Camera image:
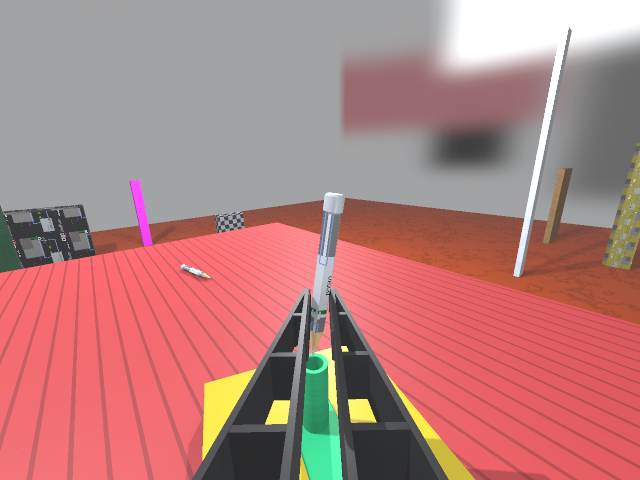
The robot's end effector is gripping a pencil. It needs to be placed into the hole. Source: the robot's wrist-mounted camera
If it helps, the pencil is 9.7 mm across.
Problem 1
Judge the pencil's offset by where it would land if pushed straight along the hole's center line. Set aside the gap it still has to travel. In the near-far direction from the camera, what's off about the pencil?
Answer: It's too near the camera.
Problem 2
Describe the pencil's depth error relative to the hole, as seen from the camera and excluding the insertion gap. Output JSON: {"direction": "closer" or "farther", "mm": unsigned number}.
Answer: {"direction": "closer", "mm": 5.6}
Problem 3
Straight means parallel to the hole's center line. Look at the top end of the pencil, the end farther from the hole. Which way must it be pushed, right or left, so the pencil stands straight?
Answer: Left
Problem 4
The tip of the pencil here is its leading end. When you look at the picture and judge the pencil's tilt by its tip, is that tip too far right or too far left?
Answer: The tip is too far left.
